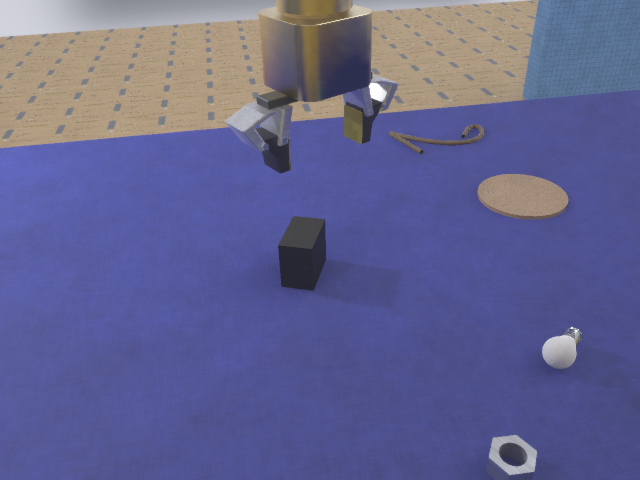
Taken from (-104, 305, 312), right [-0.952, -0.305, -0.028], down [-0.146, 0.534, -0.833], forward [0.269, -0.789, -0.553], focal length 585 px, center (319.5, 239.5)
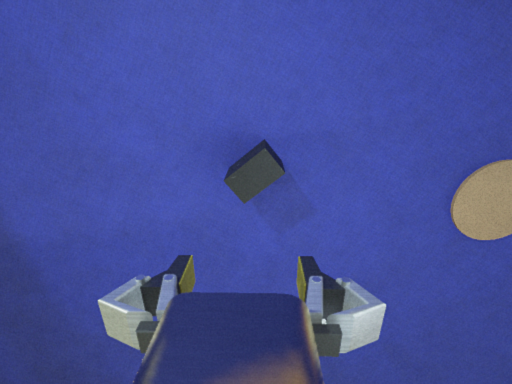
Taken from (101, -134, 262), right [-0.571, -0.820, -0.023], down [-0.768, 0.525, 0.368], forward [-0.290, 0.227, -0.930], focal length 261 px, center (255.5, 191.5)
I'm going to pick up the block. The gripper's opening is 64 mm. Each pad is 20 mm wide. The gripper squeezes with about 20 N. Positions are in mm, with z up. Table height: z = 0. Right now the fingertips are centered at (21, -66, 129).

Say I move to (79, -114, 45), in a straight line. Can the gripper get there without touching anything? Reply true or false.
true

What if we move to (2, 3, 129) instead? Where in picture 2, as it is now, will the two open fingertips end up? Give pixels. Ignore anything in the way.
(136, 332) and (226, 334)

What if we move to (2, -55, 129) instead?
(199, 296) and (297, 297)
